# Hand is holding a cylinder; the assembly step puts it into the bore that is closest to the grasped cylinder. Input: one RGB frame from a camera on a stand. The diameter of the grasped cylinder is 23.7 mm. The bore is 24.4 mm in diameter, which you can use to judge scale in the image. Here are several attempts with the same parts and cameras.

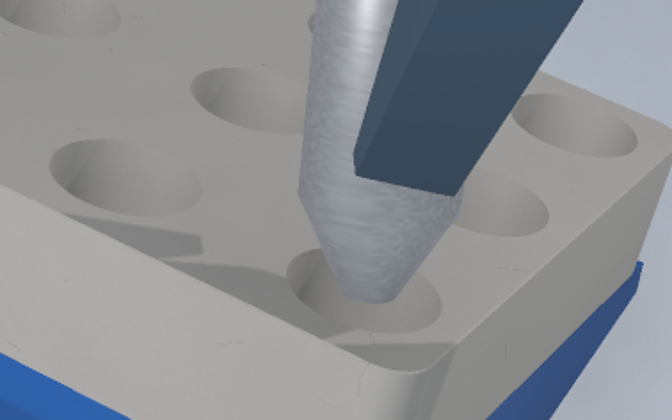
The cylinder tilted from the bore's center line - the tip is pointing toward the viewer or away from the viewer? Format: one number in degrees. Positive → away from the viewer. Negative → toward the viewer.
-10

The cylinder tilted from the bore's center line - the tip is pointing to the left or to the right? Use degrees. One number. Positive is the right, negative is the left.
9

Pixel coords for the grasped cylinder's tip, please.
(368, 294)

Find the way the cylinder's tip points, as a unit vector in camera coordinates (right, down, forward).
[-0.09, 0.90, 0.43]

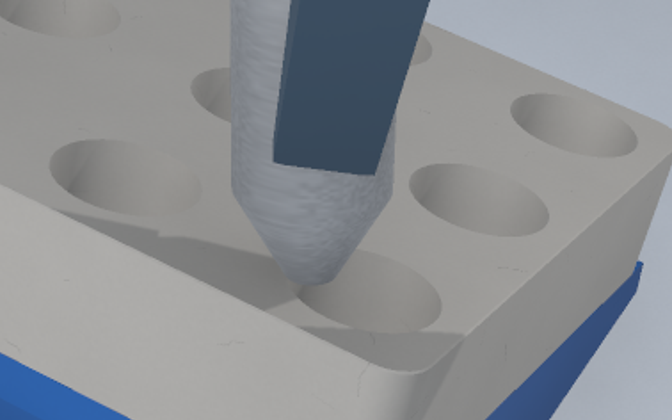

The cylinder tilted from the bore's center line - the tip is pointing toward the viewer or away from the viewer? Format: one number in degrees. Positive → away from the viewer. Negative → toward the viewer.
2

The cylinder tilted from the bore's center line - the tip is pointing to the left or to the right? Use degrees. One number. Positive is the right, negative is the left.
12

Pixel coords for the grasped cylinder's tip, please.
(310, 272)

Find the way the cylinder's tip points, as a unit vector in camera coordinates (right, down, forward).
[-0.02, 0.80, 0.60]

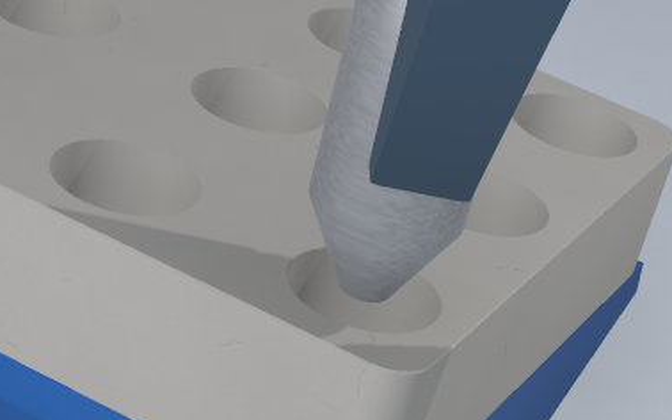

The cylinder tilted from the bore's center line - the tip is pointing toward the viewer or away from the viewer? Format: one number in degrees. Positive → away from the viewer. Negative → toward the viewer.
0

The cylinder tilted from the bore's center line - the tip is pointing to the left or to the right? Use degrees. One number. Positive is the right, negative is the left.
0

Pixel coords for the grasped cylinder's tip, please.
(364, 288)

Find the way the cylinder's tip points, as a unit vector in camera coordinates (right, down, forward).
[-0.22, 0.78, 0.58]

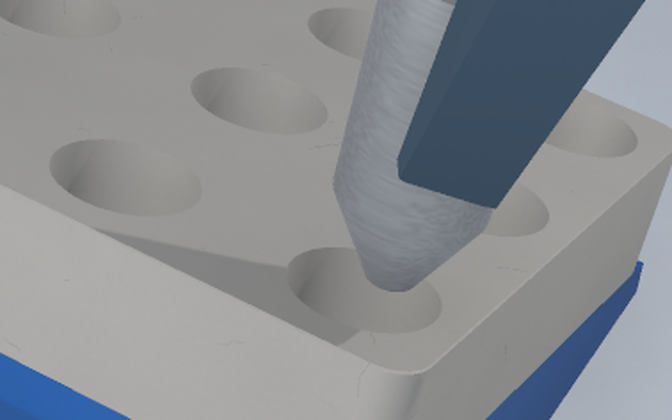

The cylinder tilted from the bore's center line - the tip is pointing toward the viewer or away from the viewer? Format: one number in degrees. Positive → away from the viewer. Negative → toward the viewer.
6

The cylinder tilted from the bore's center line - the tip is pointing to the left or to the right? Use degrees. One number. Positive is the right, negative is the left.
0

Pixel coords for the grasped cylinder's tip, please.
(390, 276)

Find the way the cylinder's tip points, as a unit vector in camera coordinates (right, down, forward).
[-0.20, 0.72, 0.66]

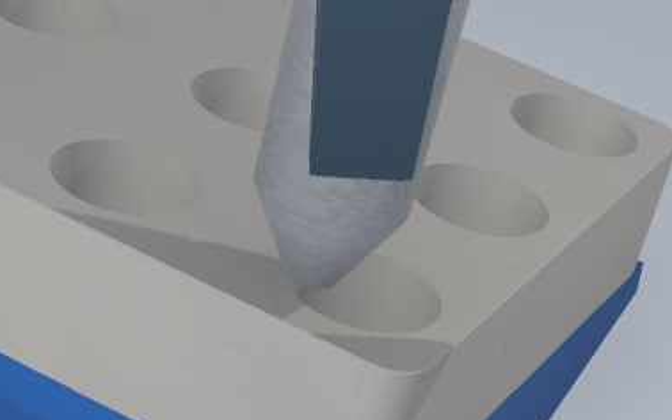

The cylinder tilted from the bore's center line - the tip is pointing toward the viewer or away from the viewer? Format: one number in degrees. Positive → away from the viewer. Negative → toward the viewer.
0

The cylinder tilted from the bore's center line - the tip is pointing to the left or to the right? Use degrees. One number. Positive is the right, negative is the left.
0

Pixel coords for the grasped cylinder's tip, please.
(311, 275)

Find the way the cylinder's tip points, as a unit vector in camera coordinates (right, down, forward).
[-0.22, 0.78, 0.58]

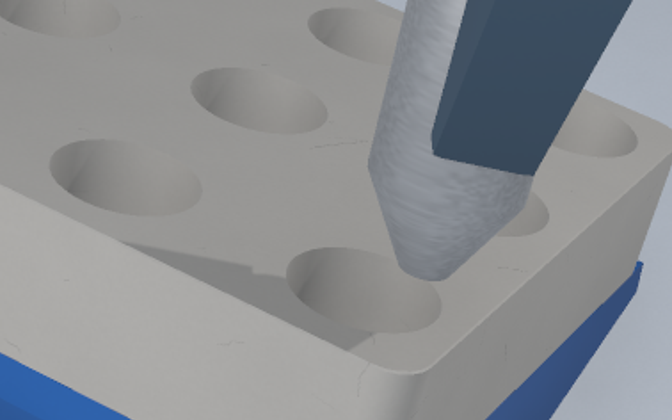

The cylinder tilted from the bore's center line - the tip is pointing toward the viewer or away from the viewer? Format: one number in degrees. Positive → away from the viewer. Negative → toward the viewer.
-2

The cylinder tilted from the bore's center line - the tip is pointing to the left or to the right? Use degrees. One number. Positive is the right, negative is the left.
1

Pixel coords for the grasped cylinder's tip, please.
(424, 267)

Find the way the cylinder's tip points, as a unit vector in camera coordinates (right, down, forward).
[-0.21, 0.80, 0.56]
